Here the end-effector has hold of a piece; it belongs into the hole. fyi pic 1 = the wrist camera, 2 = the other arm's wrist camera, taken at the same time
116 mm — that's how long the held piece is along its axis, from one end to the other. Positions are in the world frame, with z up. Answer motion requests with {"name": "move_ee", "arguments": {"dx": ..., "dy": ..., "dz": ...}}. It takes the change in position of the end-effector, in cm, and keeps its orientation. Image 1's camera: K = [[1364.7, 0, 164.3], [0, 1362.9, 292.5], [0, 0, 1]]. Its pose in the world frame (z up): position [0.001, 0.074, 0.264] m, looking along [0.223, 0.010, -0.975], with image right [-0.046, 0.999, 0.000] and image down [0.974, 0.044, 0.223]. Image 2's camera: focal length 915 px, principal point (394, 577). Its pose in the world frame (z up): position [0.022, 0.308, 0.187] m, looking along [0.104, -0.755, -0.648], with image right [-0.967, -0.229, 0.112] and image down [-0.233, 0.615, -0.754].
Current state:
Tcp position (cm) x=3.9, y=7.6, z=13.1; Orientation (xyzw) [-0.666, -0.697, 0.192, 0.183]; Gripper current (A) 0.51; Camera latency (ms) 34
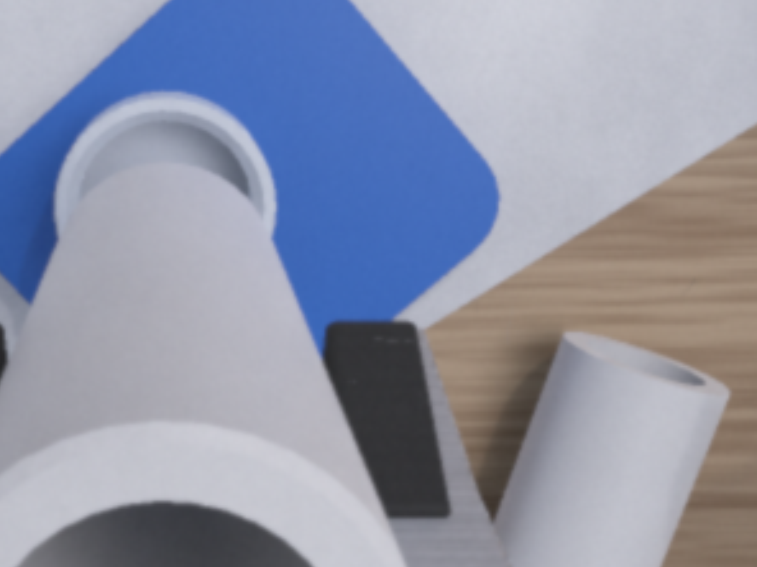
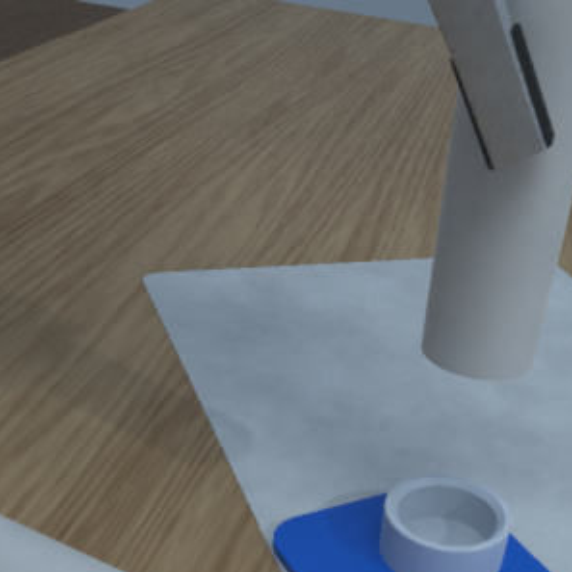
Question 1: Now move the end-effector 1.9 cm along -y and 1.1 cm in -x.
{"name": "move_ee", "arguments": {"dx": -1.1, "dy": -1.9, "dz": 0.0}}
